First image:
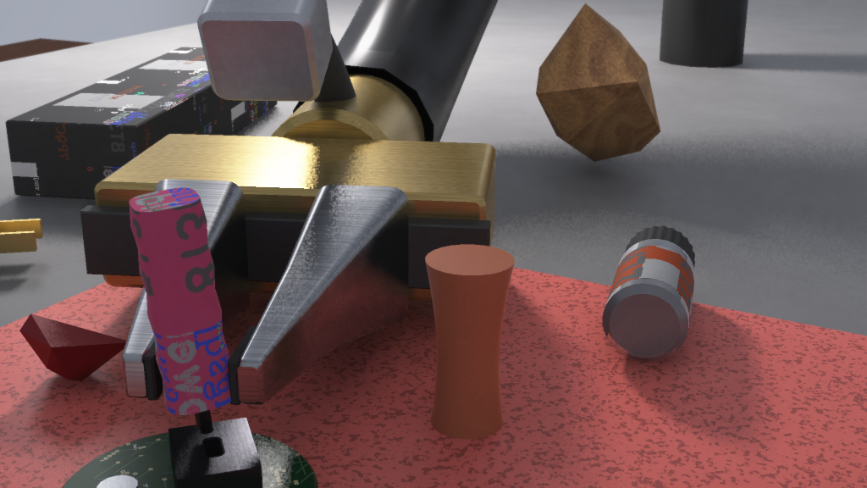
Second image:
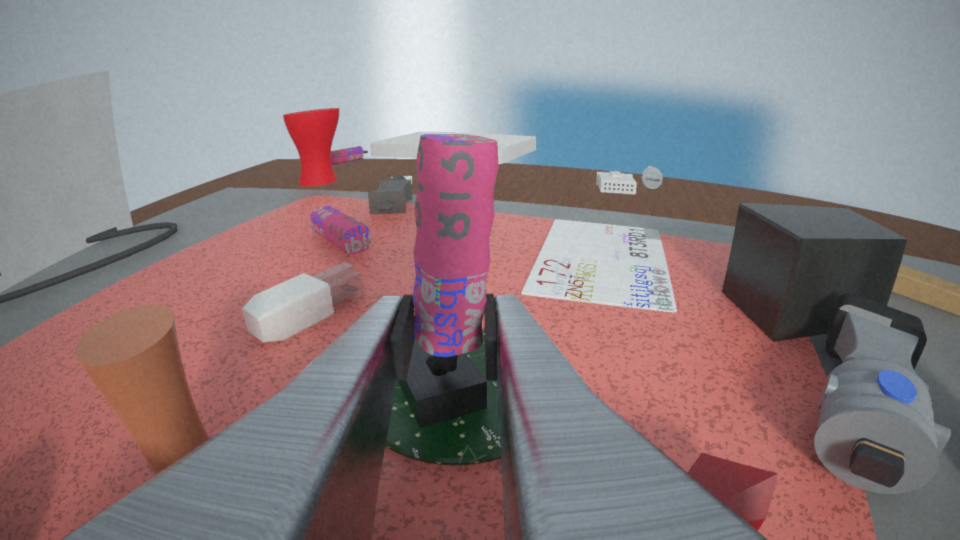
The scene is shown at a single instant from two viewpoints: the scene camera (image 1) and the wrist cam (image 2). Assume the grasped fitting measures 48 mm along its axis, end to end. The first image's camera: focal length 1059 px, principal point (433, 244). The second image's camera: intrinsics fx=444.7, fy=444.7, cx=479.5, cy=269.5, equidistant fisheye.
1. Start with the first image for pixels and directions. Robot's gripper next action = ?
Tilt the grasped fitting's upper end 5° right, pivoting on its tip. Roll it 6° clockwise, as seen from its upper end. Move the grasped fitting 1.4 mm right and 3.7 mm to the near side. Then push it straight in.
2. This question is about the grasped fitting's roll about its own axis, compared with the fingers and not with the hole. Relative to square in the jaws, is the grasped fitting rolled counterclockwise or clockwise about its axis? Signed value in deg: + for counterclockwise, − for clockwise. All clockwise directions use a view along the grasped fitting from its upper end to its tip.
30
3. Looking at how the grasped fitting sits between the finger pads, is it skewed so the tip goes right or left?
right
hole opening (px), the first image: (213, 446)
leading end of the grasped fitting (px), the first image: (204, 426)
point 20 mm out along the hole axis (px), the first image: (206, 356)
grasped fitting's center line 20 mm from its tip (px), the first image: (188, 337)
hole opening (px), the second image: (436, 365)
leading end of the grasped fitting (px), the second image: (446, 363)
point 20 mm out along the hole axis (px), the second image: (430, 287)
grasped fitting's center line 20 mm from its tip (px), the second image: (450, 281)
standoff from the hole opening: 2.7 mm
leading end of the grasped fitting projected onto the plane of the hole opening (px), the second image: (446, 373)
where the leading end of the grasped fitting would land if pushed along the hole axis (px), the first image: (205, 438)
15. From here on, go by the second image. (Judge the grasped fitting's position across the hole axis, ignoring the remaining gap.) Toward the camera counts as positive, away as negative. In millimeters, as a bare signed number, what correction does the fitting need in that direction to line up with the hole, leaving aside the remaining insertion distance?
-3.3
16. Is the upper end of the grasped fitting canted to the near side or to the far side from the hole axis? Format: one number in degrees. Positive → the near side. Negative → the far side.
-1
